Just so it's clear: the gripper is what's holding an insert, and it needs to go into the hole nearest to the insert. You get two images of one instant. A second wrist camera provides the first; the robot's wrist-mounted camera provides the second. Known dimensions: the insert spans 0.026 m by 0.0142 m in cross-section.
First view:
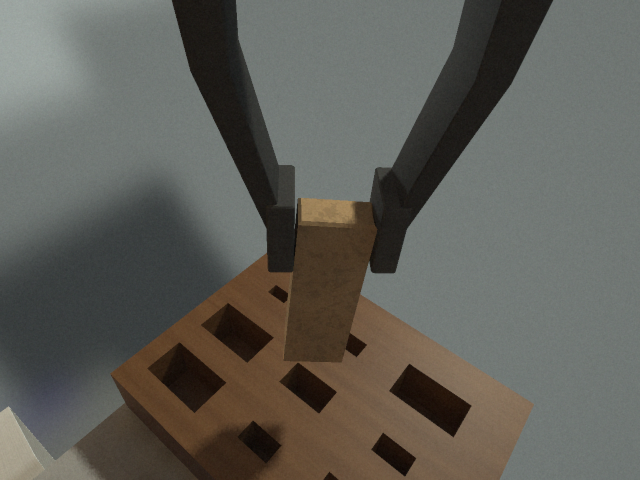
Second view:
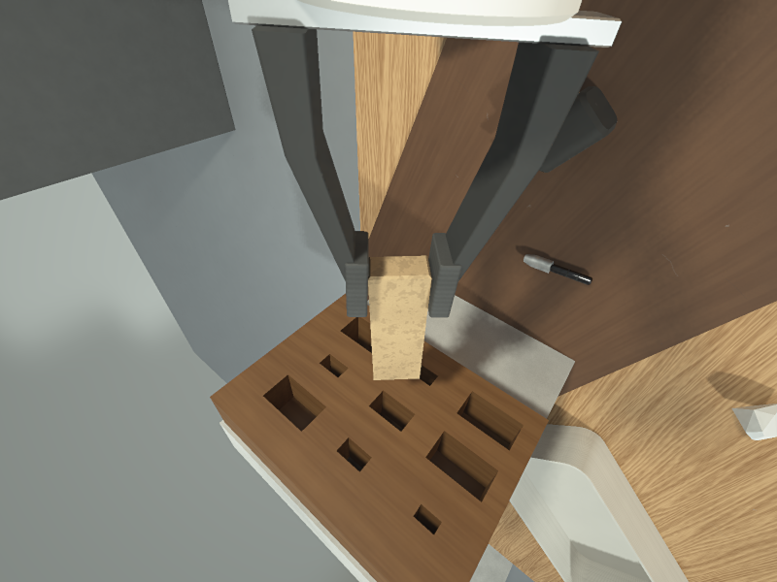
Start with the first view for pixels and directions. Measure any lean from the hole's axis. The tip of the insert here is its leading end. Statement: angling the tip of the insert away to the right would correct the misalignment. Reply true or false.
true
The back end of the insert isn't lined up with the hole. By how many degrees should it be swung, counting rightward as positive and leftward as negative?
-3°
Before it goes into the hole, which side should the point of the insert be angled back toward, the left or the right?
It should be angled back toward the right.
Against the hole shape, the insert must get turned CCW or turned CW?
CW
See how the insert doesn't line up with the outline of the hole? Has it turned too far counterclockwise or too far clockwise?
counterclockwise
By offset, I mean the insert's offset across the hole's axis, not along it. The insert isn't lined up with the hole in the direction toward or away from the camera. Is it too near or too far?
Too near
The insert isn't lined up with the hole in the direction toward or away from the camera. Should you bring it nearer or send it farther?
Farther
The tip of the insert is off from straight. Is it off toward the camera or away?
toward
